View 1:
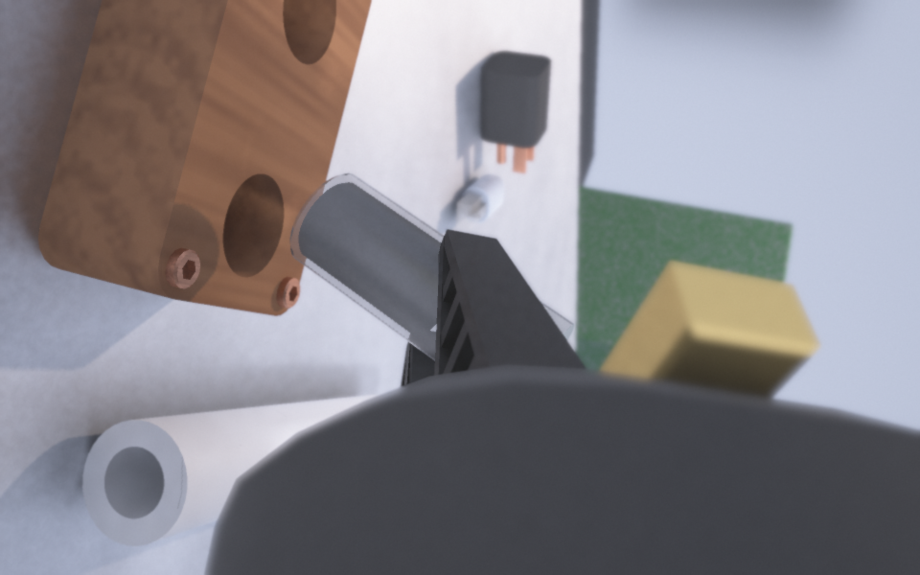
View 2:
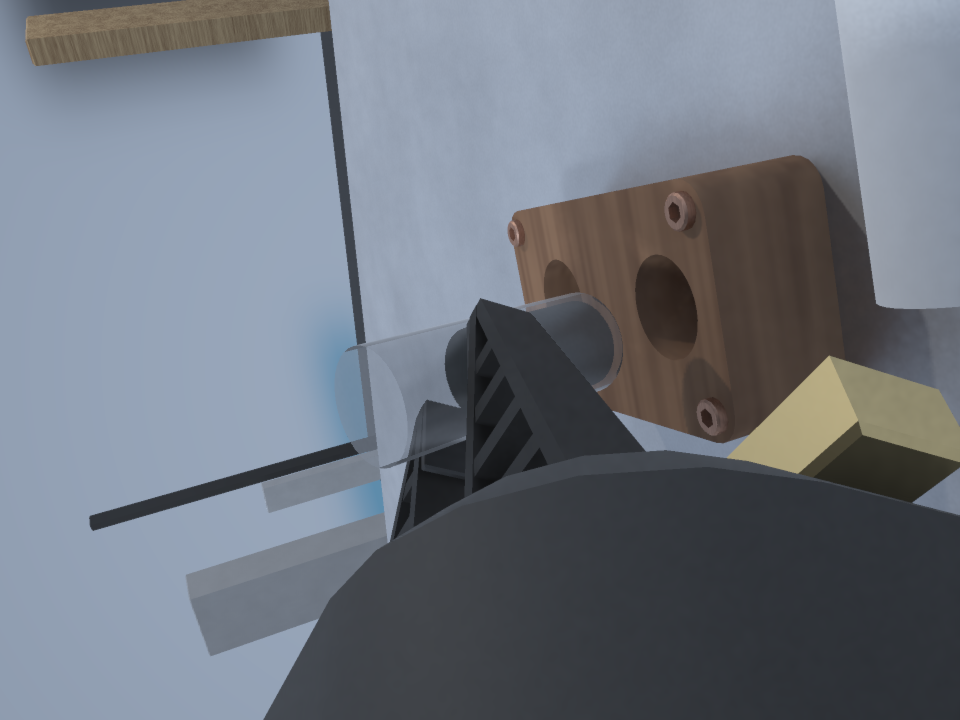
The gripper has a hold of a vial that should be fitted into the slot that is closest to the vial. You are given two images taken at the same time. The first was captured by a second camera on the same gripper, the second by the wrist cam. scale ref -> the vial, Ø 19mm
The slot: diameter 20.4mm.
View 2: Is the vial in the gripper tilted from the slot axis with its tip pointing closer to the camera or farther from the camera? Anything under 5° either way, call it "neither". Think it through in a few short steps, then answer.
If it were straight, the vial would be seen about 64° from end-on
It's seen about 43° from end-on
Its tail end leans 64 - 43 = 21° closer to the camera, so its tip points farther from the camera
=> Farther
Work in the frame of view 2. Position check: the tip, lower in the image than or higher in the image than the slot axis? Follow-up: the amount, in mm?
Lower, 2.3 mm
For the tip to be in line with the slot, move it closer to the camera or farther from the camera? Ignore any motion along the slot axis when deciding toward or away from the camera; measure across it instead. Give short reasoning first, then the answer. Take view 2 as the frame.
View 2: tip at (586, 341), slot at (664, 307)
View 1: tip at (322, 215), slot at (255, 226)
Let g be the gap along the axis, d the offset away from view 2's camera, and s the offset downward in view 2
s ≈ 2.3 mm
In view 2 it looks 15.5 mm out along the axis: 0.85 g + 0.52 d = 15.5
In view 1 it looks -4.7 mm across the axis (down is positive): -0.99 d + 0.11 s = -4.7
Solving: g = 15.2 mm, d = 5.0 mm
=> Closer
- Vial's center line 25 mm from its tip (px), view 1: (429, 290)
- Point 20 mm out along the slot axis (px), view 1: (347, 246)
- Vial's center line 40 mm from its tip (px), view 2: (418, 392)
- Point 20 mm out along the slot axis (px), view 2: (570, 332)
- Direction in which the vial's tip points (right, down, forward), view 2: [0.74, -0.21, 0.63]
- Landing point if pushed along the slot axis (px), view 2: (654, 323)
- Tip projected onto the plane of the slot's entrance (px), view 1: (252, 200)
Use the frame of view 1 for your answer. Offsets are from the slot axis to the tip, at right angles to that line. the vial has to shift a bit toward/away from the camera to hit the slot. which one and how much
away, 2.8 mm
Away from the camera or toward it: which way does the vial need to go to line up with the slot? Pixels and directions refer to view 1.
away
